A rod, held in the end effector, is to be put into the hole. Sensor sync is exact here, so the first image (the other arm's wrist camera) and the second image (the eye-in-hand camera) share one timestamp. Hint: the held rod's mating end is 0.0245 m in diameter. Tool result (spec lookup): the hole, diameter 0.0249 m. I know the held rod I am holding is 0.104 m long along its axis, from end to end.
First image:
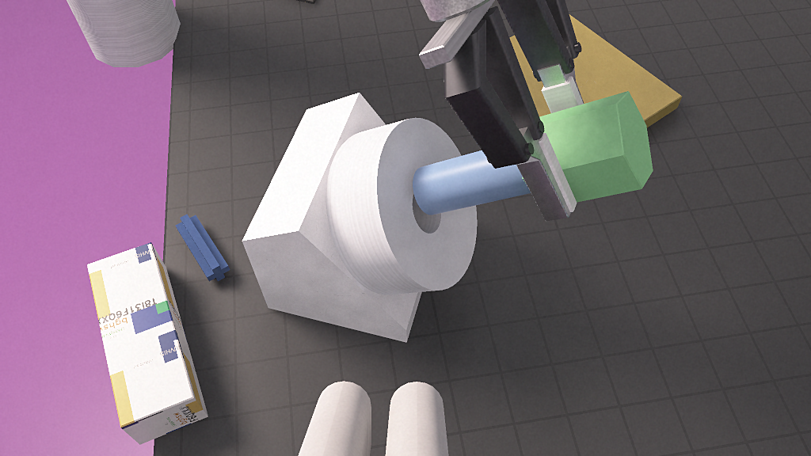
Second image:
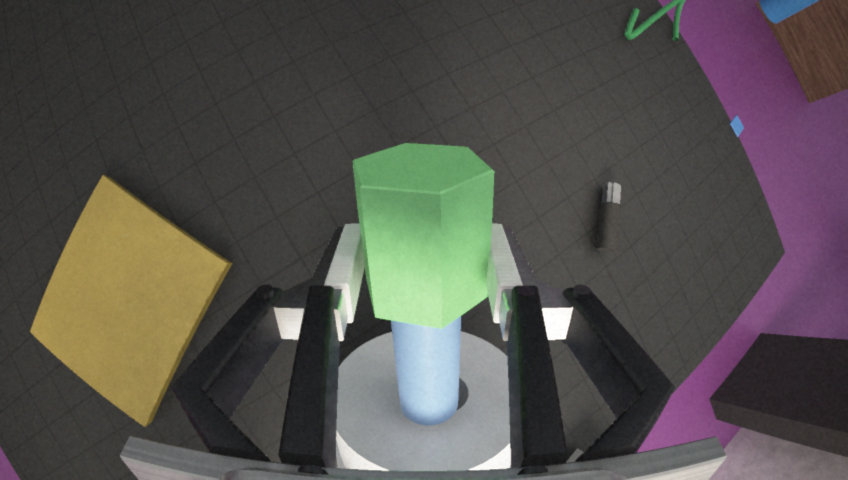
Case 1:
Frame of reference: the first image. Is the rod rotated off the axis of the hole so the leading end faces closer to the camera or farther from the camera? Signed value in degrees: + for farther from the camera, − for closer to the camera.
-1
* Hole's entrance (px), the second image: [440, 392]
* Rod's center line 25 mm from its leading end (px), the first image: [470, 180]
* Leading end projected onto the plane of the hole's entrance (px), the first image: [424, 191]
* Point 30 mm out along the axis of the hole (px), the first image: [479, 199]
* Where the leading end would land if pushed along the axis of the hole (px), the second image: [429, 404]
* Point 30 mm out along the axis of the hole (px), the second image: [442, 342]
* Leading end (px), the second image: [429, 402]
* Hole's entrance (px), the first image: [427, 208]
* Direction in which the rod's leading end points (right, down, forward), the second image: [0.03, 0.86, 0.51]

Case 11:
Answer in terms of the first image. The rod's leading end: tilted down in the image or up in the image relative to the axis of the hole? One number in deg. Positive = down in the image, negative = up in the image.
2

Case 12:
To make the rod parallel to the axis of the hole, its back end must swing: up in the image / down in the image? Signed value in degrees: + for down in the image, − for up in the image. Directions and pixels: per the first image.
2
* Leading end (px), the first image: [427, 190]
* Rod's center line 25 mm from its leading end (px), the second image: [427, 362]
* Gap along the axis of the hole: 2 mm
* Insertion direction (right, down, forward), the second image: [0.00, 0.88, 0.48]

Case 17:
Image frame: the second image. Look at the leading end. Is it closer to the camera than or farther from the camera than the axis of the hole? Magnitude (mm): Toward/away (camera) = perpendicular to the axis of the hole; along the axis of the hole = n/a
7 mm closer

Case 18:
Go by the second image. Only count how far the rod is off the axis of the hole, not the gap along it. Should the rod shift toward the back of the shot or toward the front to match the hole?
Toward the back
